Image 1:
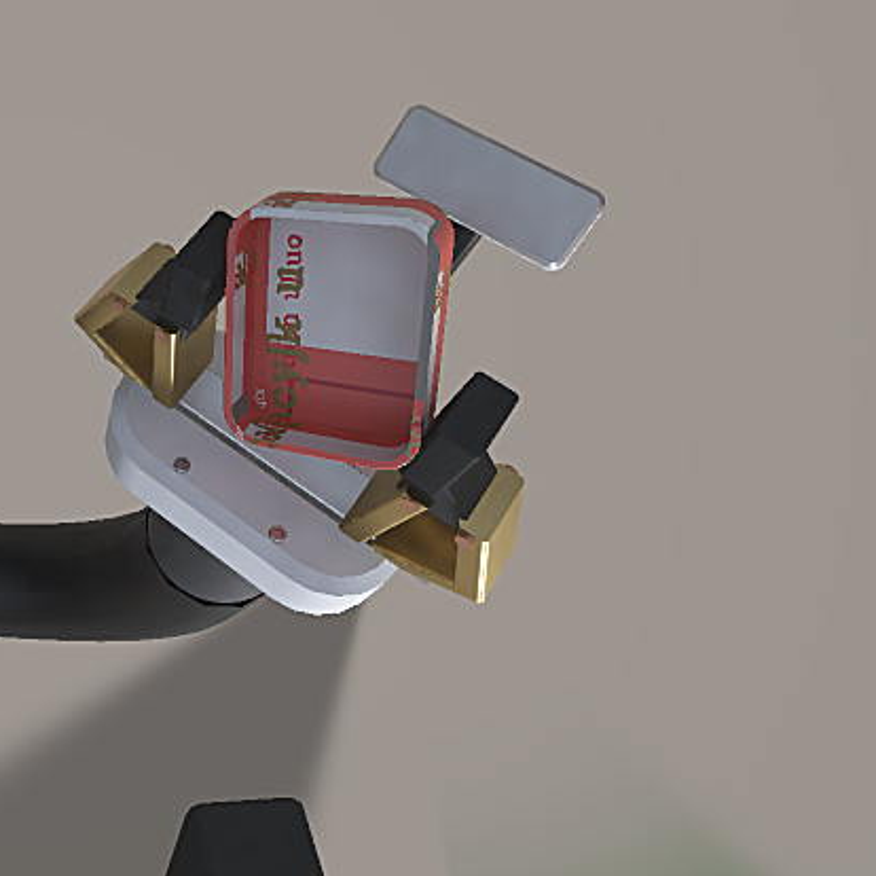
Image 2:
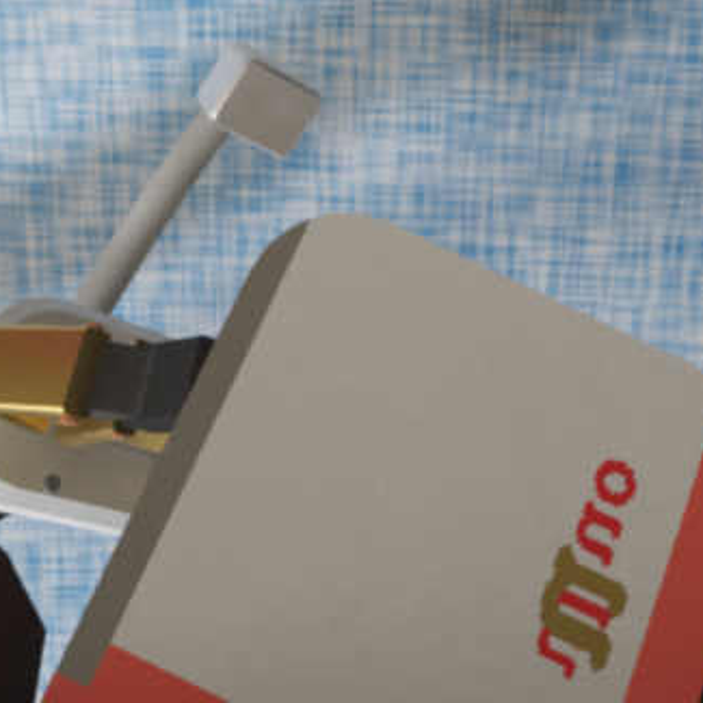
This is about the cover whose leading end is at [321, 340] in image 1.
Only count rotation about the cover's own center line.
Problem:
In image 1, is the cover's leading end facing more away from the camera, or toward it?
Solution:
Toward
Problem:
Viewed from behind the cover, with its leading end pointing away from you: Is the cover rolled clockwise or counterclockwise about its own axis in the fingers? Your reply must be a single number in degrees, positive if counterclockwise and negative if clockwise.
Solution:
-27
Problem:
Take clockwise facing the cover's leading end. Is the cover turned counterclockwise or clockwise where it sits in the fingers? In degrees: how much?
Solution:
Counterclockwise, 27°
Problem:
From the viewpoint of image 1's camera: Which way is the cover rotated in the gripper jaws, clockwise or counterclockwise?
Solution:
Counterclockwise
